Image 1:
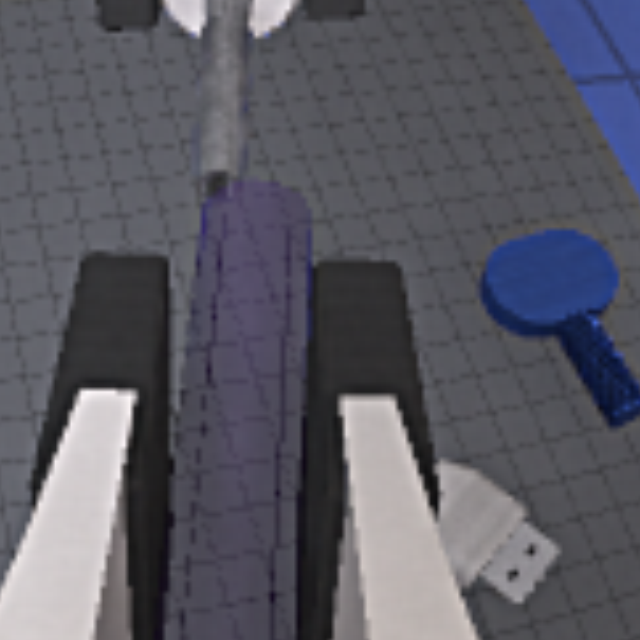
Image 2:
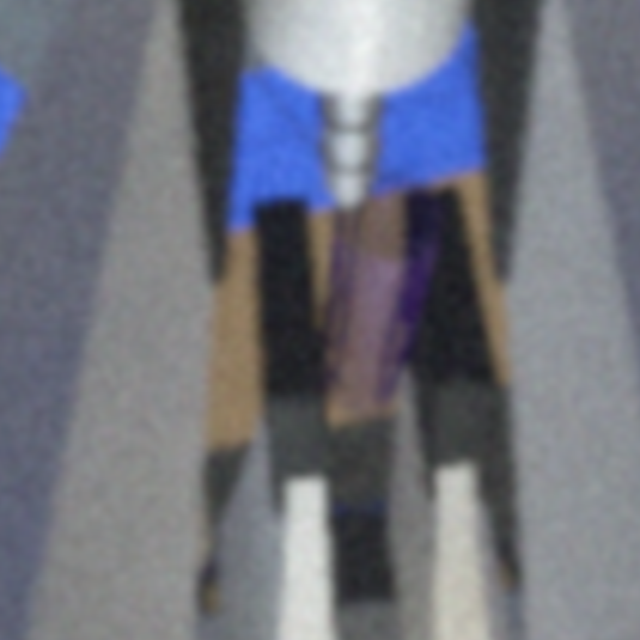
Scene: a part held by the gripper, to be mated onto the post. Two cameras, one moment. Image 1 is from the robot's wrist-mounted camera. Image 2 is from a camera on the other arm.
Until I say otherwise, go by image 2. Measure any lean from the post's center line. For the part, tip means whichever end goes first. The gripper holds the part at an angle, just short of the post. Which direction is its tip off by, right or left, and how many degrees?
Right, 2 degrees
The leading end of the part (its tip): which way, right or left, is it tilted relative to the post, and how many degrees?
Right, 2°
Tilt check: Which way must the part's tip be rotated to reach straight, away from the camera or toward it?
The tip must be rotated 3° toward the camera.
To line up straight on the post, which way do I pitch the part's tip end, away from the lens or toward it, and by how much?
Toward the lens, 3°
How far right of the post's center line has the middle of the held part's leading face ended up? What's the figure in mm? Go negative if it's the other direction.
2.8
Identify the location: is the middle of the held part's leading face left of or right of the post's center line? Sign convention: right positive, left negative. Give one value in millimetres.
2.8
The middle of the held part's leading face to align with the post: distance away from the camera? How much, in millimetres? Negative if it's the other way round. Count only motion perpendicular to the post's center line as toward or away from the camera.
0.5
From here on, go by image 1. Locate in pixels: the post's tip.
(218, 187)
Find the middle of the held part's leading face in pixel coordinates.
(257, 217)
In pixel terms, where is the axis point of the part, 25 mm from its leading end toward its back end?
(232, 551)
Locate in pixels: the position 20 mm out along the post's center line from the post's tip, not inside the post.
(207, 435)
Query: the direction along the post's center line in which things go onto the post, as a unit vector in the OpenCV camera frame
[0.01, -0.72, 0.69]
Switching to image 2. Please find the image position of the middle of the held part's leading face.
(388, 212)
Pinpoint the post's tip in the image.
(348, 181)
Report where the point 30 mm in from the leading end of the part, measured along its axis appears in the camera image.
(361, 362)
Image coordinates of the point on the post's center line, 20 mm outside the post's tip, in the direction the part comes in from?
(344, 287)
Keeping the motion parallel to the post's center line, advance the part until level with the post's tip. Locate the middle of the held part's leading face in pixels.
(390, 191)
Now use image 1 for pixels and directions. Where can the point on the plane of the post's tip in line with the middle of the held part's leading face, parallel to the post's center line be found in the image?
(258, 179)
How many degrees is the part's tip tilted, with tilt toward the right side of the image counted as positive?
2°
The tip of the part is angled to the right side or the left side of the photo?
It is angled to the right side.
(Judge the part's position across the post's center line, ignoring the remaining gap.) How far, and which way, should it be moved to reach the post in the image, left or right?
2.7 mm left
